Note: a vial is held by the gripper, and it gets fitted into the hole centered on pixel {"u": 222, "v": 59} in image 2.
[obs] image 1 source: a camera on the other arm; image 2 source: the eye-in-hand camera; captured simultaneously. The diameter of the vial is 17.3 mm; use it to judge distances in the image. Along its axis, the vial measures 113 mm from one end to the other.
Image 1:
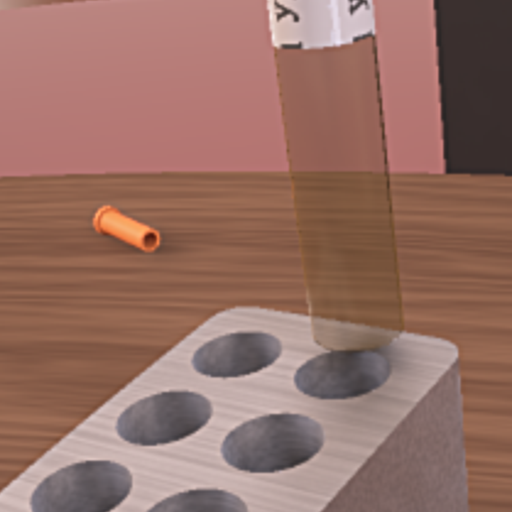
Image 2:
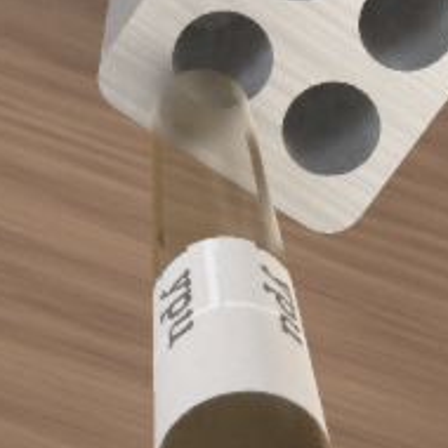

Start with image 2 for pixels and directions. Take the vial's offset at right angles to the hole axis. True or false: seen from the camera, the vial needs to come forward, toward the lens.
True
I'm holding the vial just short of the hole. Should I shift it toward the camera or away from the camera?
I should shift it toward the camera.
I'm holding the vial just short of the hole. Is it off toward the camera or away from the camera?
It's off away from the camera.
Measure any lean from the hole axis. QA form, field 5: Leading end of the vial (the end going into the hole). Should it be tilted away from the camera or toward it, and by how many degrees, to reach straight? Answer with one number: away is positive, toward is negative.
3°
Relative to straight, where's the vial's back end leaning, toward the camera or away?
It's leaning away from the camera.
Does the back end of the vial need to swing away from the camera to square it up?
No
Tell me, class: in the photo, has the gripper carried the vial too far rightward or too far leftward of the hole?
It has carried it too far leftward.
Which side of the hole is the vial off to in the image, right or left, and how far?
Left, 5.4 mm
